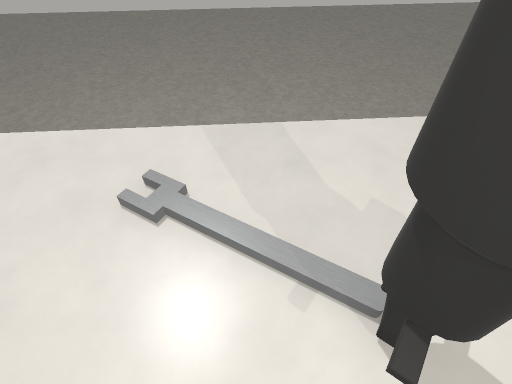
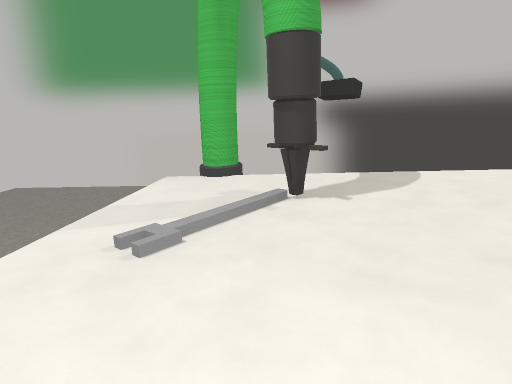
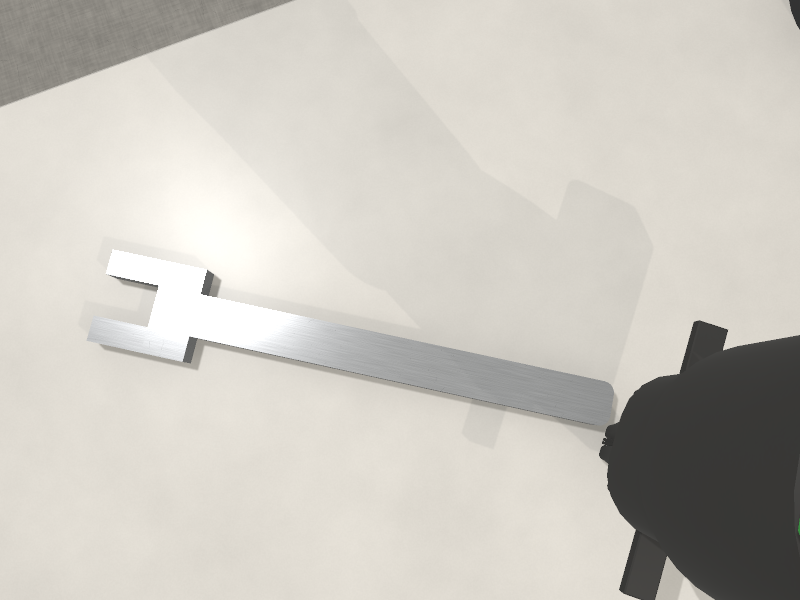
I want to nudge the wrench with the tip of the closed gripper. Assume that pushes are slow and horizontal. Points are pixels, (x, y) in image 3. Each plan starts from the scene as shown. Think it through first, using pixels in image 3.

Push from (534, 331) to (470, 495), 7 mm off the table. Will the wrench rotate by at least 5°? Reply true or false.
Center of mass: (328, 345)
Looking along the push, its line passes 88 mm left of the center of mass.
Pushing on the left turns it clockwise.
Answer: true

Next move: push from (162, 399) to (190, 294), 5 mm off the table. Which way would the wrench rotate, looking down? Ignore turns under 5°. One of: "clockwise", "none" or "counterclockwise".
Center of mass: (328, 345)
Looking along the push, its line passes 72 mm left of the center of mass.
Pushing on the left turns it clockwise.
Answer: clockwise

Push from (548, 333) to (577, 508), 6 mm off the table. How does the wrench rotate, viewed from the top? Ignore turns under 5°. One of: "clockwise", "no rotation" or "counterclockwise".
Center of mass: (328, 345)
Looking along the push, its line passes 105 mm left of the center of mass.
Pushing on the left turns it clockwise.
Answer: clockwise
